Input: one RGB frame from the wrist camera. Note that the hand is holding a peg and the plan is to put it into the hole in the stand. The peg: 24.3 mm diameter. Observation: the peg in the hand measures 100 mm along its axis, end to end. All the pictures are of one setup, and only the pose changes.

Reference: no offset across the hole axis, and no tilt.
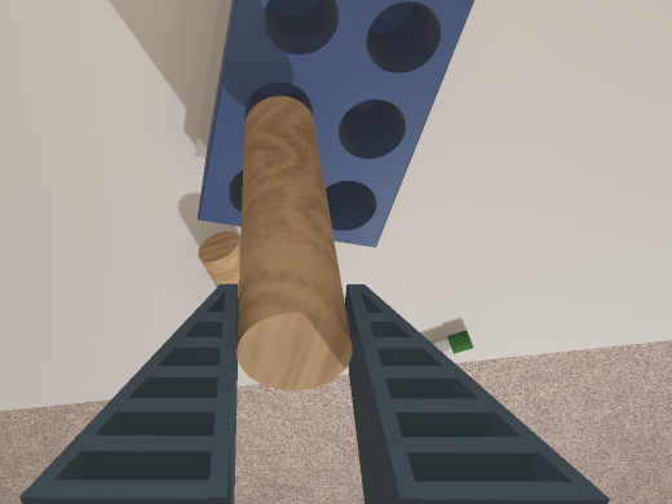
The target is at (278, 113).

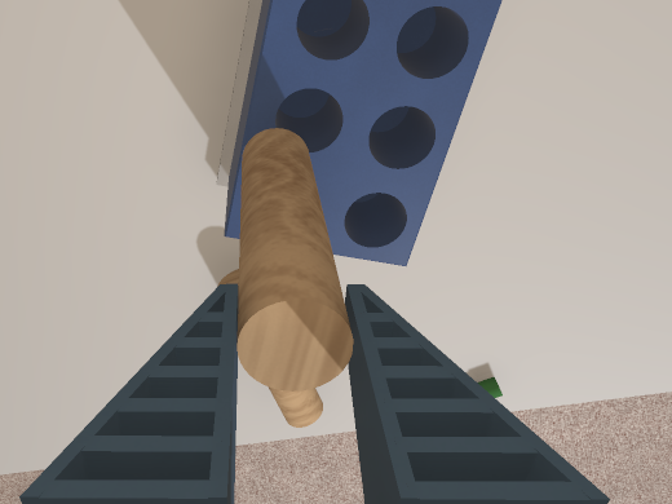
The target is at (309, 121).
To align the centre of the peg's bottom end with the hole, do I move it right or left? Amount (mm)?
Right, 14 mm
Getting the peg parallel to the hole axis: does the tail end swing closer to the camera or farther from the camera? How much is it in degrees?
0°
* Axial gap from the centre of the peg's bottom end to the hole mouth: 10 mm

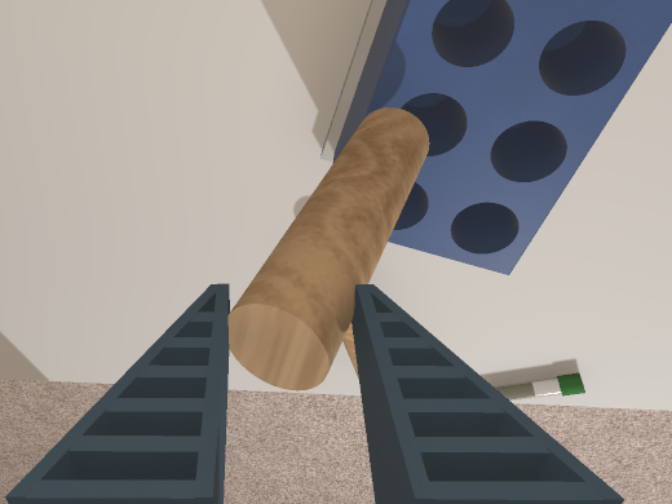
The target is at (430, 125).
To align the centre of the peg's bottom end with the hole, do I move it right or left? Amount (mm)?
Right, 13 mm
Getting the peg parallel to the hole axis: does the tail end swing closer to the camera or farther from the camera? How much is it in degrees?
Farther, 4°
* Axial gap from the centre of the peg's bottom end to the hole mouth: 12 mm

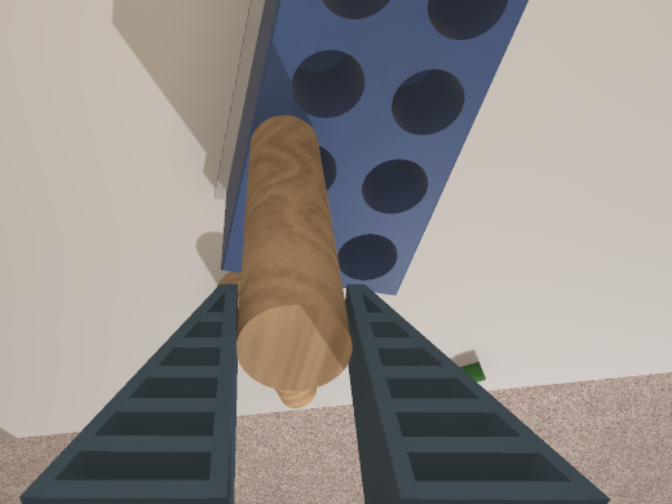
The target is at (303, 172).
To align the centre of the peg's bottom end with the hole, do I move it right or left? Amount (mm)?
Right, 6 mm
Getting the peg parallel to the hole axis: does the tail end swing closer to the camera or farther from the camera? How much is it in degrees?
Farther, 5°
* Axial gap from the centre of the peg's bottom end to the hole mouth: 3 mm

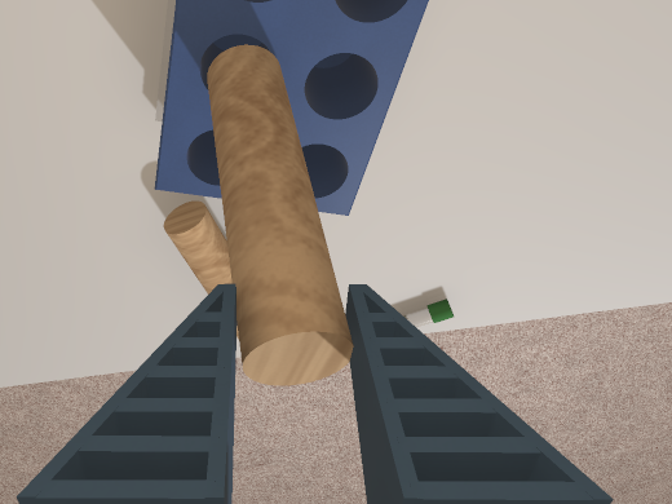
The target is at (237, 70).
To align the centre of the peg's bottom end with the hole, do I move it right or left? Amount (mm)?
Left, 2 mm
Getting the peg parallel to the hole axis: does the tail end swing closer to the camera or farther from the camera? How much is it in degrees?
Closer, 11°
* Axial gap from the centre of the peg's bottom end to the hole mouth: 3 mm

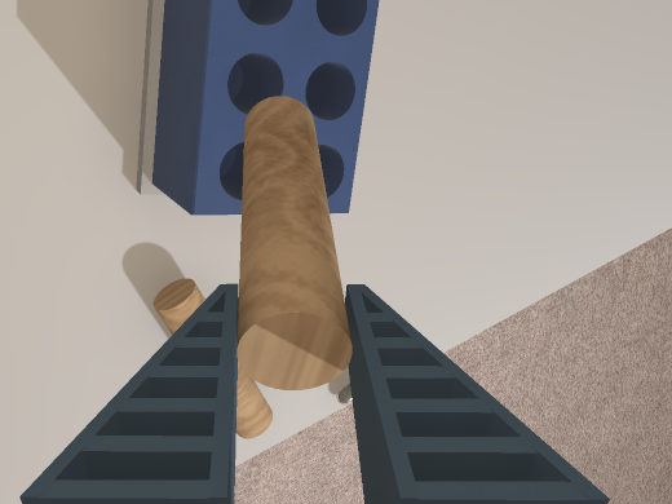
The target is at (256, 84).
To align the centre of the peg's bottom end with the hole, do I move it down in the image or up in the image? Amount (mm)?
Up, 14 mm
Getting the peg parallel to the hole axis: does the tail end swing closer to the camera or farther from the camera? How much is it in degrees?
Farther, 20°
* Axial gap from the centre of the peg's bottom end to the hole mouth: 35 mm

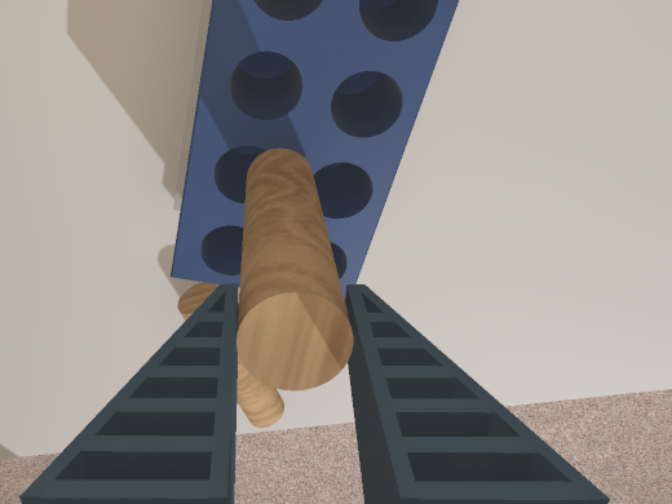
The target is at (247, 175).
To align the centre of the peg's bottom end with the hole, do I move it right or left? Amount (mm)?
Left, 12 mm
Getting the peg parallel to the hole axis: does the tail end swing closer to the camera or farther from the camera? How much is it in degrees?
Farther, 10°
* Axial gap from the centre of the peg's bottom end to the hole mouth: 4 mm
